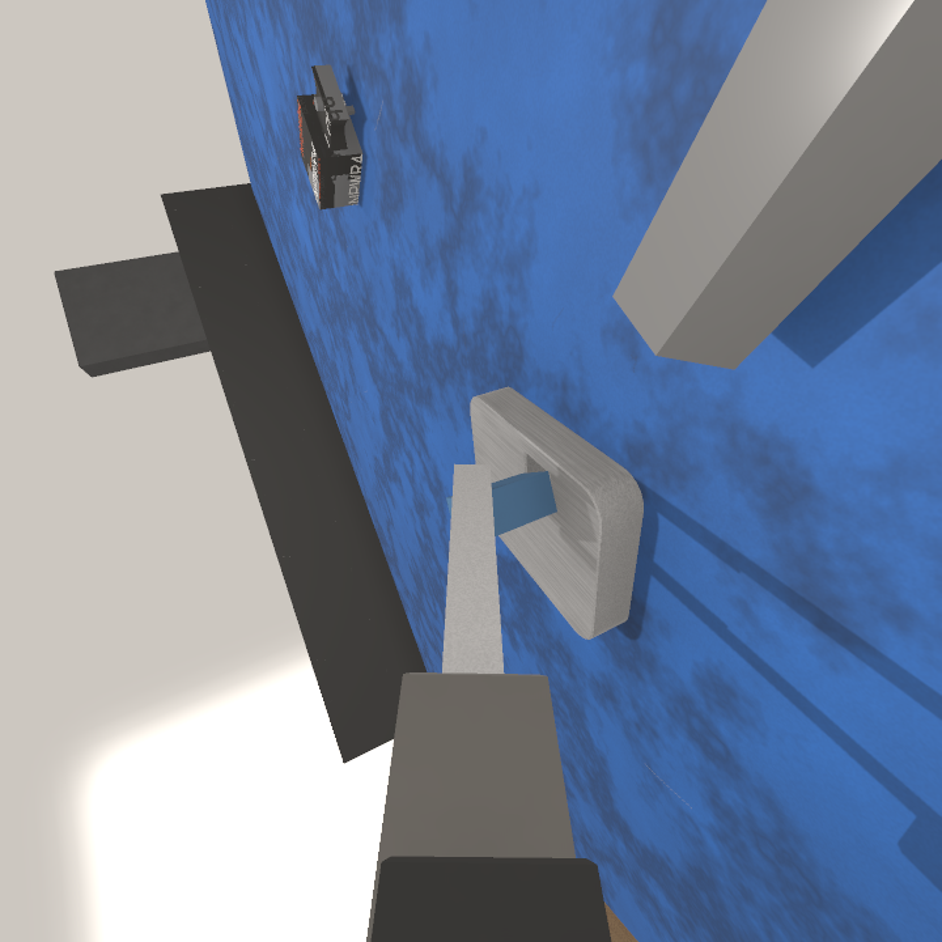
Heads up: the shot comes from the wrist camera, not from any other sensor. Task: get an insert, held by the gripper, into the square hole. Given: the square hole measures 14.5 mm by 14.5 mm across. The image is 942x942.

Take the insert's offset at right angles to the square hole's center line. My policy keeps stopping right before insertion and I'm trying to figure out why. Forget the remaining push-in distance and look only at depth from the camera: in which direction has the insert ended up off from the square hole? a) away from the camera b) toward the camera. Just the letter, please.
b

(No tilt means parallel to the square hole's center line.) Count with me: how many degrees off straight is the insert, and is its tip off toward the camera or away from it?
15 degrees, away from the camera.

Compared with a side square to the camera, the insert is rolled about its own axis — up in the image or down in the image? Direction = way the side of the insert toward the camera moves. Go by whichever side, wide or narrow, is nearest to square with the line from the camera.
Down

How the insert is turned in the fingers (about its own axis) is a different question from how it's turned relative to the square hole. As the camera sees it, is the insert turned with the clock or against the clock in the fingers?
against

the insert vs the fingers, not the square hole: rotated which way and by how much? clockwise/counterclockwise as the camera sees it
counterclockwise, 30°

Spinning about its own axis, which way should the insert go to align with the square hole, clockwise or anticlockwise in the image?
It should go clockwise.
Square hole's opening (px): (537, 482)
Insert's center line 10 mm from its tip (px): (514, 500)
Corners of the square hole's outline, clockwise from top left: (524, 453), (549, 475), (549, 512), (526, 489)
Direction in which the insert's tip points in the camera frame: [0.80, -0.24, 0.54]
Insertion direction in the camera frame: [0.90, -0.31, 0.30]
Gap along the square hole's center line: 2 mm
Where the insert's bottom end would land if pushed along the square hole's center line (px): (544, 489)
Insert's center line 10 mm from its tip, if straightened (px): (510, 502)
